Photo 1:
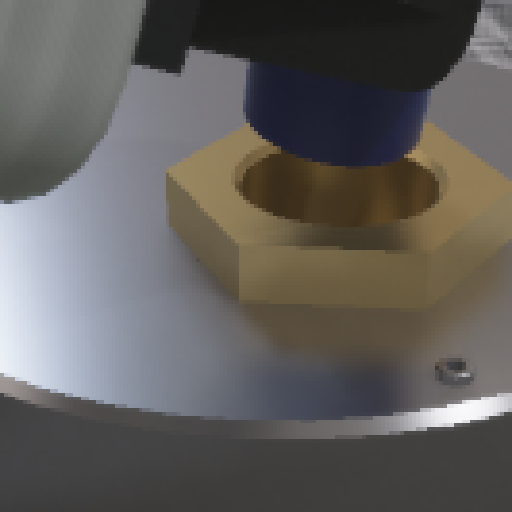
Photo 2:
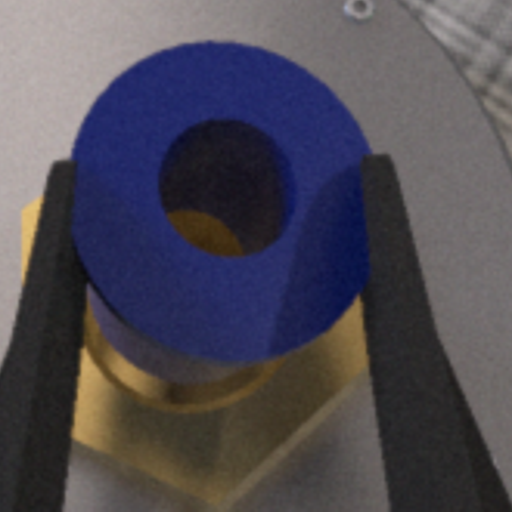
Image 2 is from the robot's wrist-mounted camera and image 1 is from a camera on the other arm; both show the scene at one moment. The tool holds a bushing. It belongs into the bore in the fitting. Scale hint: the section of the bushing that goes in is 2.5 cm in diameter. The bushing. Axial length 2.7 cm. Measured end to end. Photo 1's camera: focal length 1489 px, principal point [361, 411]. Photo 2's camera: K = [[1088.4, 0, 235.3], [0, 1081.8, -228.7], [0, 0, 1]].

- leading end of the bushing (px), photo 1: [332, 116]
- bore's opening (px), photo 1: [340, 177]
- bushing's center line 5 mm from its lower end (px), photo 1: [338, 84]
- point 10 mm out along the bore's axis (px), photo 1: [342, 111]
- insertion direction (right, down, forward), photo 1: [-0.03, 0.83, 0.56]
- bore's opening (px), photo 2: [190, 280]
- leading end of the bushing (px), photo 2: [188, 271]
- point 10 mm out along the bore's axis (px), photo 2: [188, 253]
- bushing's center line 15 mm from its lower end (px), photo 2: [209, 226]
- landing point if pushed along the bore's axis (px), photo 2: [190, 297]
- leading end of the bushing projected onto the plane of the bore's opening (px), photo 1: [331, 182]
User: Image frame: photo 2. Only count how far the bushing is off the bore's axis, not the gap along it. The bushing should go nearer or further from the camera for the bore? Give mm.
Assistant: Further, 2.1 mm.
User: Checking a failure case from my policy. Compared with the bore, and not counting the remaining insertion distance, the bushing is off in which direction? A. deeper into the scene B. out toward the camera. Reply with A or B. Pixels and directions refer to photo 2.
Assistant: B
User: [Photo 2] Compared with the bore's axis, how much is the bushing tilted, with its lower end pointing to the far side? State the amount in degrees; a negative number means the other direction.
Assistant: 1
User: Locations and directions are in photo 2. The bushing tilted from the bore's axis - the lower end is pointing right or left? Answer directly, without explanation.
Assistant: left
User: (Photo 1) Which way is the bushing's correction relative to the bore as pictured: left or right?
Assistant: Right
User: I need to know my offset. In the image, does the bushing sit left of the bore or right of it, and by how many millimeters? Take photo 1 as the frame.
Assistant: Left of it, 1.3 mm
